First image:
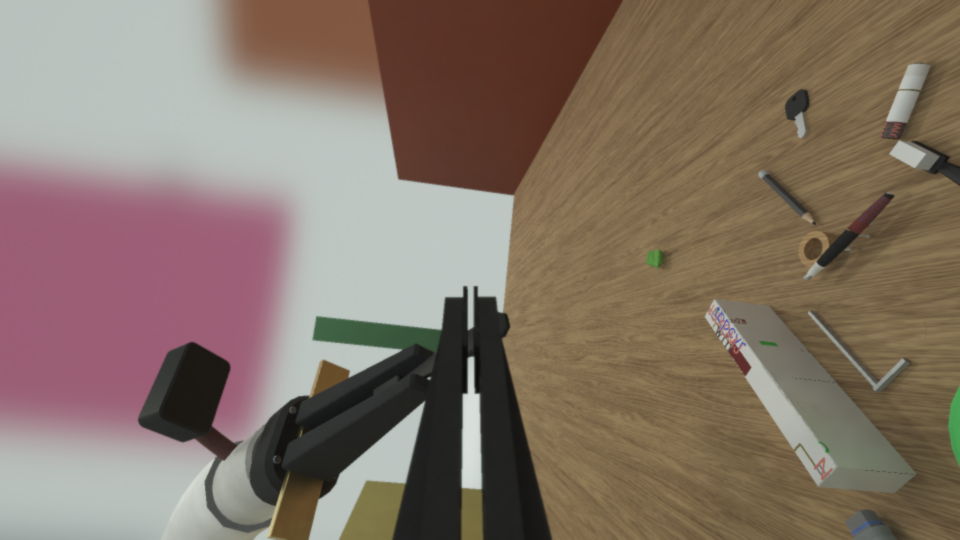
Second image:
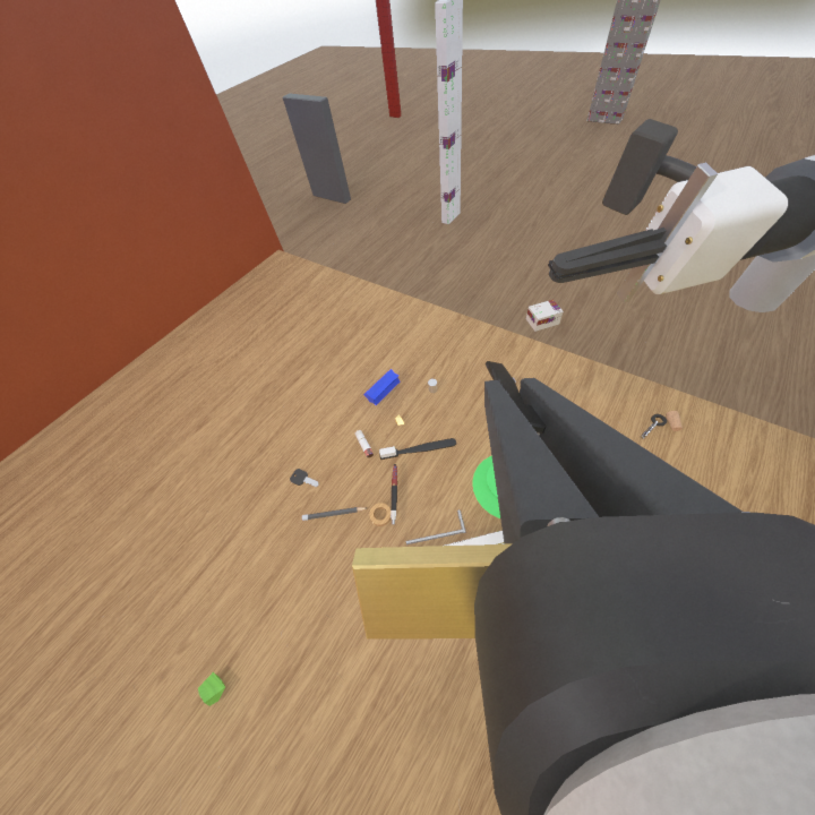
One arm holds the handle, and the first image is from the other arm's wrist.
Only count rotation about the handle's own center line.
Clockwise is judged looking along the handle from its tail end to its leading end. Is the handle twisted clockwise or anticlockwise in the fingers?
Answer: clockwise
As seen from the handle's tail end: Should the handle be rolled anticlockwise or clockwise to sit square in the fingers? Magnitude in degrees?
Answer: anticlockwise, 15°
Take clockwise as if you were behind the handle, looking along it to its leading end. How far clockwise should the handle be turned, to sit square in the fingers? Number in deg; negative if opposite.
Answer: -15
